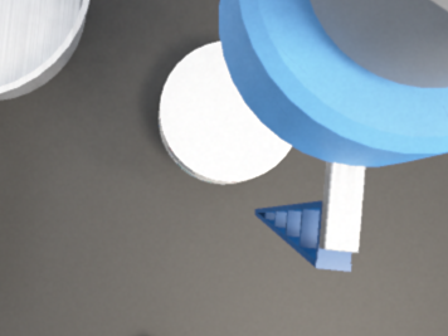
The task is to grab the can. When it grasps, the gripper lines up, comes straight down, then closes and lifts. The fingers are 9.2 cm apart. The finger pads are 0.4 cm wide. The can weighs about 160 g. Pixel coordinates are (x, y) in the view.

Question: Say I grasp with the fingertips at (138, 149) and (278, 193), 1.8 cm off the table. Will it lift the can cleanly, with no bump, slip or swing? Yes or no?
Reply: No
